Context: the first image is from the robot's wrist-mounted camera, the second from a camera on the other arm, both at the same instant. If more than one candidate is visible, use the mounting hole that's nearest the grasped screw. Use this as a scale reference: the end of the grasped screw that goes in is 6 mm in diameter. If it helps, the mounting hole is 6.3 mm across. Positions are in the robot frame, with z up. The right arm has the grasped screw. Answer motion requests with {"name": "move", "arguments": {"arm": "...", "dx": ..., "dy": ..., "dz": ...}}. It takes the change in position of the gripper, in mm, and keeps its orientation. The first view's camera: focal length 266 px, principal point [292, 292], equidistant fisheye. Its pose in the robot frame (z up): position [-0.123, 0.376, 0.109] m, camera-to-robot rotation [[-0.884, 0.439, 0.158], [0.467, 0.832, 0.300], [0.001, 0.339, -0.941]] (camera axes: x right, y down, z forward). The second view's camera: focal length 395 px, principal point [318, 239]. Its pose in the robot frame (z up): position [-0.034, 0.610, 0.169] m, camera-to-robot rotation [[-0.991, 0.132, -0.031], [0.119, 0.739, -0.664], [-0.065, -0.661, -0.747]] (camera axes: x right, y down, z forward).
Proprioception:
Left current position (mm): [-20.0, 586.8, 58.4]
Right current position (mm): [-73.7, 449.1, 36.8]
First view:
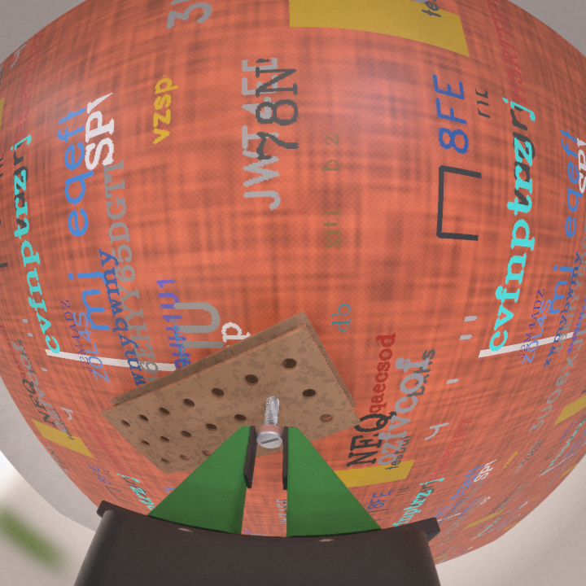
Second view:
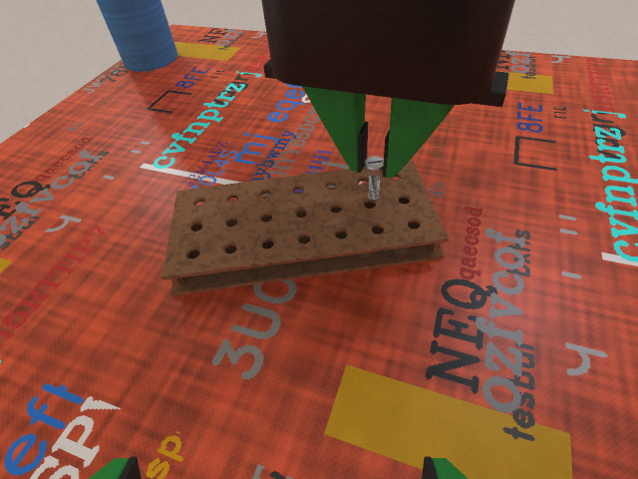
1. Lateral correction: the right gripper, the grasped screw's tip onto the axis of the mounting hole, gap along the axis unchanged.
{"name": "move", "arguments": {"arm": "right", "dx": 2.8, "dy": 4.9, "dz": 0.0}}
